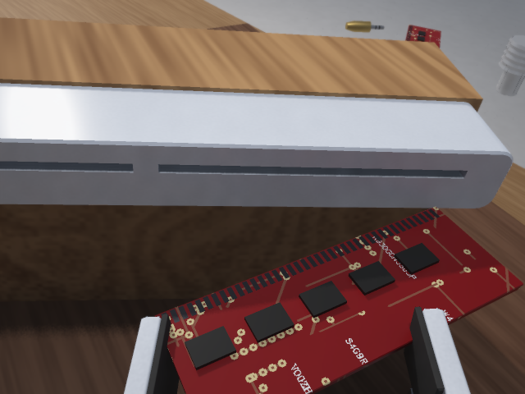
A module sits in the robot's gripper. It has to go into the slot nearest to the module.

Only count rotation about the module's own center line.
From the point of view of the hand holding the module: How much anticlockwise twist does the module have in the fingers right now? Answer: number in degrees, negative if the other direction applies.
-5.4

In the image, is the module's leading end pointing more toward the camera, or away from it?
away

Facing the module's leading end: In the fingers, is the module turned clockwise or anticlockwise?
anticlockwise
